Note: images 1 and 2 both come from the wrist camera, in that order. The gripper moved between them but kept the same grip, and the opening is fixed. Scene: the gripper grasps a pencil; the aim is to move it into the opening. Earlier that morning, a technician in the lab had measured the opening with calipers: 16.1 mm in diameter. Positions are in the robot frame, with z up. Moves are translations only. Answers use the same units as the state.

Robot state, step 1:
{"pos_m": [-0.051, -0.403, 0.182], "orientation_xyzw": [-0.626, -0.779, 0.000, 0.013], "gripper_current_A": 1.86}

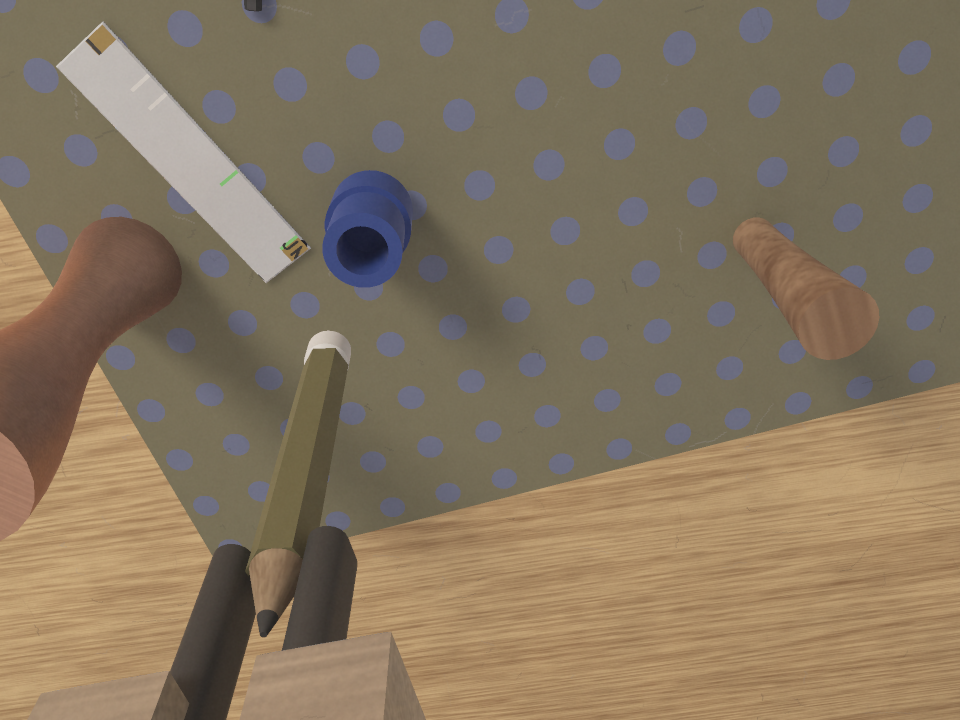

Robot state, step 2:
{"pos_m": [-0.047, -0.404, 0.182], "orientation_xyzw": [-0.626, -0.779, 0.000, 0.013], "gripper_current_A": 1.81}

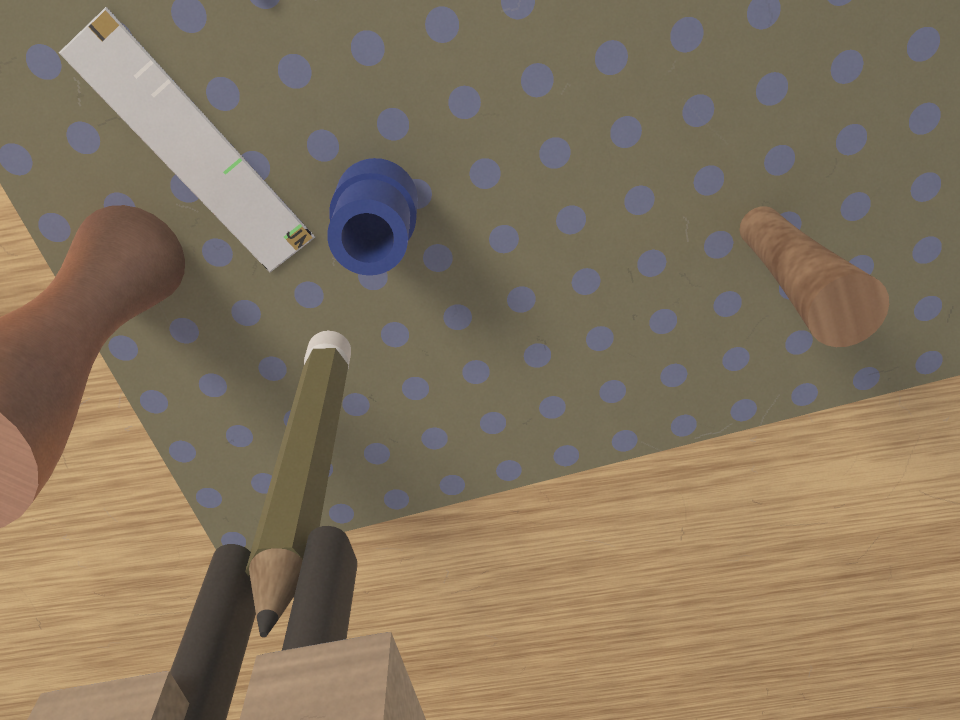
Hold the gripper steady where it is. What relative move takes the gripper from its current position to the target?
[0.000, 0.000, 0.000]
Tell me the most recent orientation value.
[-0.626, -0.779, 0.000, 0.013]
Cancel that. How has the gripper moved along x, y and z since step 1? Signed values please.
[0.004, -0.001, 0.000]
